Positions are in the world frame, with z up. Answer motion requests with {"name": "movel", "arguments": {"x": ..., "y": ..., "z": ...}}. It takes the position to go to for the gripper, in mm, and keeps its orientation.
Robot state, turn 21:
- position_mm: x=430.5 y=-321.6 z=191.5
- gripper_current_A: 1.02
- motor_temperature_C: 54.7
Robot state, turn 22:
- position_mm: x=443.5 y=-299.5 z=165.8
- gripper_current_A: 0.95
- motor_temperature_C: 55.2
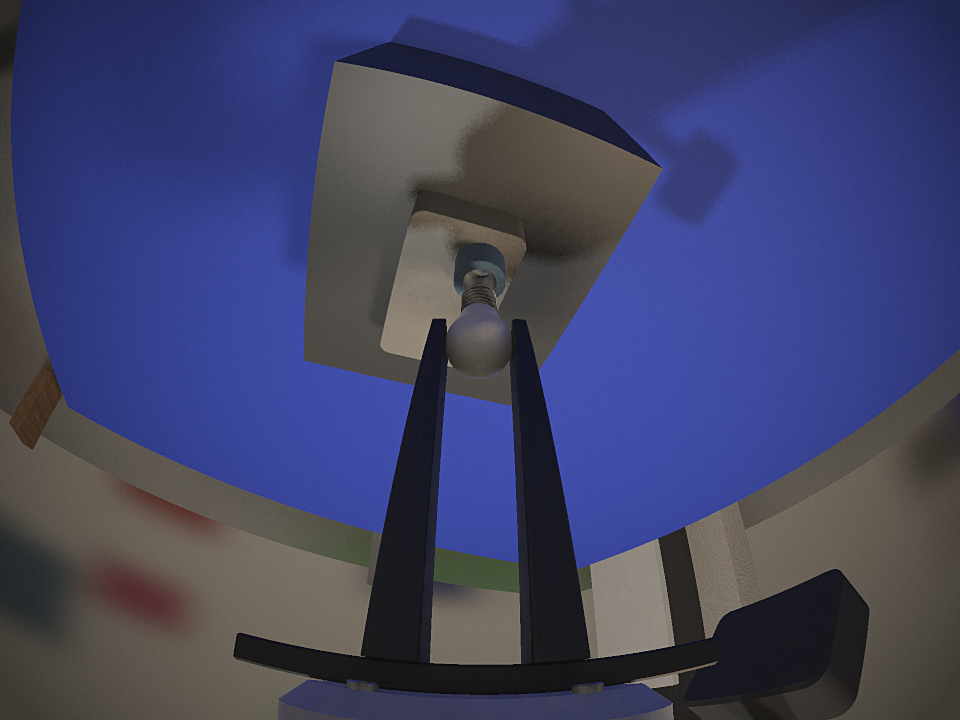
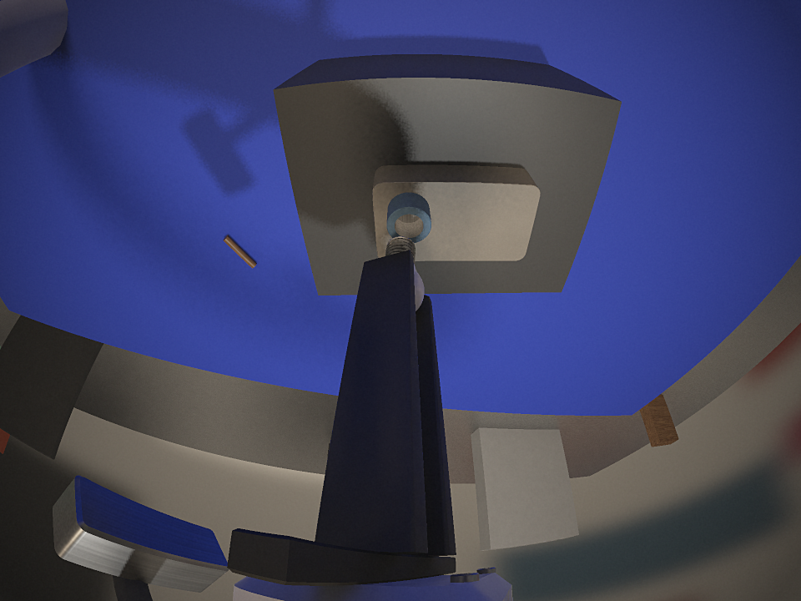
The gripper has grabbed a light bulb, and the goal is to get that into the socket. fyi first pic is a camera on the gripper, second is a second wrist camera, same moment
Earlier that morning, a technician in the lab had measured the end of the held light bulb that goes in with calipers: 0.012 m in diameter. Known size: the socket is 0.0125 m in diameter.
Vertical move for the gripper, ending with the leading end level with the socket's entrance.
{"name": "movel", "arguments": {"x": 443.5, "y": -299.5, "z": 152.8}}
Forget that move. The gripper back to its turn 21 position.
{"name": "movel", "arguments": {"x": 430.5, "y": -321.6, "z": 191.5}}
